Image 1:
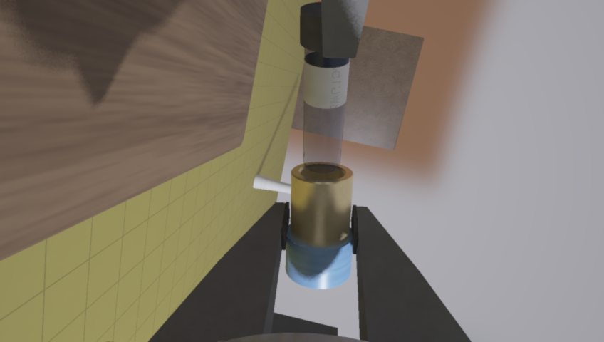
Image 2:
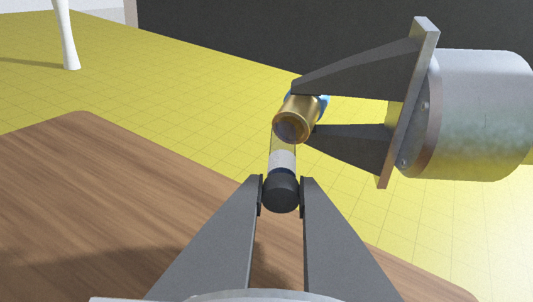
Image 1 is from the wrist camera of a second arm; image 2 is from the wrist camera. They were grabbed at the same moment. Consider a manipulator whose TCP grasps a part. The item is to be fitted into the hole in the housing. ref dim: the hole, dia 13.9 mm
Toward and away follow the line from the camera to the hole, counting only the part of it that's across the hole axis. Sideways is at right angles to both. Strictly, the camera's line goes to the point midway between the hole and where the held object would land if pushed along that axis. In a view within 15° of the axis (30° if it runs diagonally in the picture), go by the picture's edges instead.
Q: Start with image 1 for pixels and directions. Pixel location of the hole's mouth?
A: (322, 171)
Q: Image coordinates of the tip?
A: (321, 163)
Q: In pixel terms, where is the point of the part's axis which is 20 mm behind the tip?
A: (324, 108)
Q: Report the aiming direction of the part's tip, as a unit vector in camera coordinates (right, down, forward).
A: [-0.01, 0.79, 0.62]
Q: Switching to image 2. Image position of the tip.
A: (283, 129)
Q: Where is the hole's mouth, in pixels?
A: (290, 128)
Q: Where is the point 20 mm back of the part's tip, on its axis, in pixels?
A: (282, 155)
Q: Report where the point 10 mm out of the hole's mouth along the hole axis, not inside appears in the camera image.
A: (283, 139)
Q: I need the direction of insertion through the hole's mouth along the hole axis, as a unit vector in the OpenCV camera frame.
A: [0.37, -0.59, 0.72]
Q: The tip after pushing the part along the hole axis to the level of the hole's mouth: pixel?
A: (284, 127)
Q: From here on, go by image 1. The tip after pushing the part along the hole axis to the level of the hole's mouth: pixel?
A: (321, 168)
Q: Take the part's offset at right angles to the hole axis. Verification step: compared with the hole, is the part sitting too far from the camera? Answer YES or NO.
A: YES
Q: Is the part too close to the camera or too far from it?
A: Too far
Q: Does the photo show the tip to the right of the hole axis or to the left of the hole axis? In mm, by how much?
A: 0 mm
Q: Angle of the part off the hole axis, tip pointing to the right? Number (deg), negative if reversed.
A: 0
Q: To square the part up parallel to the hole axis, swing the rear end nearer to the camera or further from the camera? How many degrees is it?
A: further, 18 deg
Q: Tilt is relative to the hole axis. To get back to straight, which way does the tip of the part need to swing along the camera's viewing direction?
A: Toward the camera
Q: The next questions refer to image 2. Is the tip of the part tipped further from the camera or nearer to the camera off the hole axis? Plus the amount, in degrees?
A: further, 8 deg
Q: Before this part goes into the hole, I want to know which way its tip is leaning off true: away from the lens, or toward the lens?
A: Away from the lens
